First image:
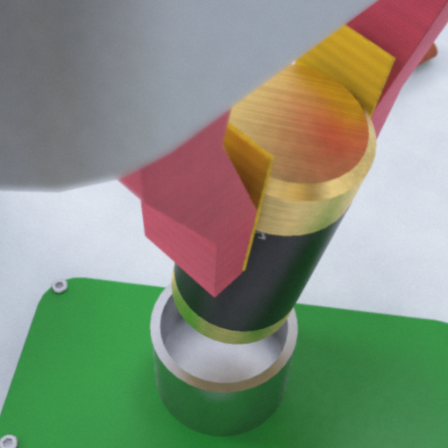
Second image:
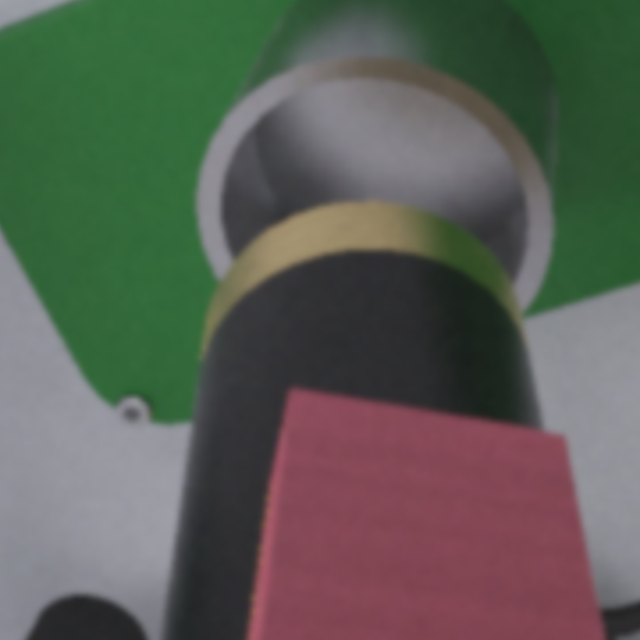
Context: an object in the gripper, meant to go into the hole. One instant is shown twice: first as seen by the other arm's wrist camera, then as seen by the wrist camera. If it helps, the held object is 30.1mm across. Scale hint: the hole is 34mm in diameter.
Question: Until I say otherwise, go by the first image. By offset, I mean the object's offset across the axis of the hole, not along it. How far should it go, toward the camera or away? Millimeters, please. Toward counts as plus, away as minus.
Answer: -1 mm
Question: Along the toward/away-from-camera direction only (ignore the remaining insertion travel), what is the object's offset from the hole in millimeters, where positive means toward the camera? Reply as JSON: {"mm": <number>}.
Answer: {"mm": 1}
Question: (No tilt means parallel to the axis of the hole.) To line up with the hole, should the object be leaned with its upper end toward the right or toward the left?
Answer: Its upper end should be leaned toward the left.
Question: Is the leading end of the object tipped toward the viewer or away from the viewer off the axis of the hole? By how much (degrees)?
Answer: away, 6°
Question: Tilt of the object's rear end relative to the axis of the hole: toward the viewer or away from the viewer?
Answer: toward
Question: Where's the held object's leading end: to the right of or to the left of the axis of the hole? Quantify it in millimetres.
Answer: right, 2 mm
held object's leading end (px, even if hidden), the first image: [232, 289]
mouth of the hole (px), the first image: [224, 323]
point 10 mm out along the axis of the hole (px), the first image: [225, 303]
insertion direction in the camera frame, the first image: [-0.03, 0.62, 0.78]
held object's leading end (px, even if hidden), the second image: [364, 327]
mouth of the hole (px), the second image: [373, 221]
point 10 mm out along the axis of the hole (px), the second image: [358, 271]
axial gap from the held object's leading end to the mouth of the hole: 19 mm
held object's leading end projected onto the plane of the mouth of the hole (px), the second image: [390, 225]
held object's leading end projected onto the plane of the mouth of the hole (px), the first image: [229, 328]
